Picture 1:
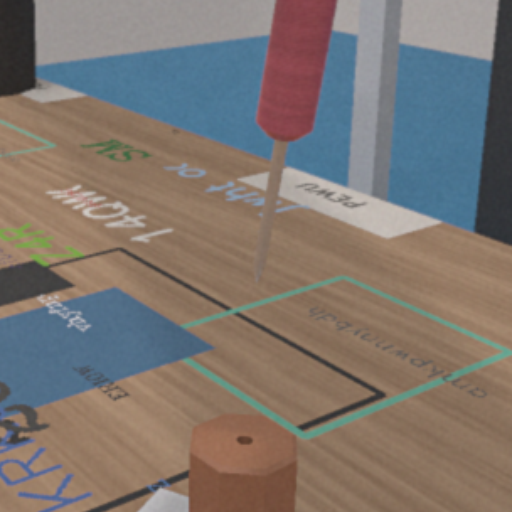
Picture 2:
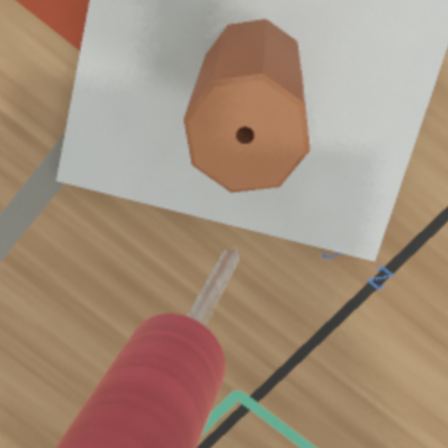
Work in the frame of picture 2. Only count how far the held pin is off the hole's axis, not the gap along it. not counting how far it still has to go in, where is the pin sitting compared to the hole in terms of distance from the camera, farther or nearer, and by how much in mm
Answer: farther, 5.3 mm
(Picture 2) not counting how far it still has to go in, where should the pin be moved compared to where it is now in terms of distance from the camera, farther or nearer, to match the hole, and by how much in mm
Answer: nearer, 5.3 mm
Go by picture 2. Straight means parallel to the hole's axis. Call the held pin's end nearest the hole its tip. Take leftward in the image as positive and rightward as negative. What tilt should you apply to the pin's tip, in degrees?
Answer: 8°
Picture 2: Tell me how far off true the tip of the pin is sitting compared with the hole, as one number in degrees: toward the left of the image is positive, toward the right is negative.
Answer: -8°
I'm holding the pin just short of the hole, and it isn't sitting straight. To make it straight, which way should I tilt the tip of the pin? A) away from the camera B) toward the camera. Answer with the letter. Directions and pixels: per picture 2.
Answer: B
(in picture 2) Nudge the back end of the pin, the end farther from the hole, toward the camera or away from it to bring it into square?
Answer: Away from it
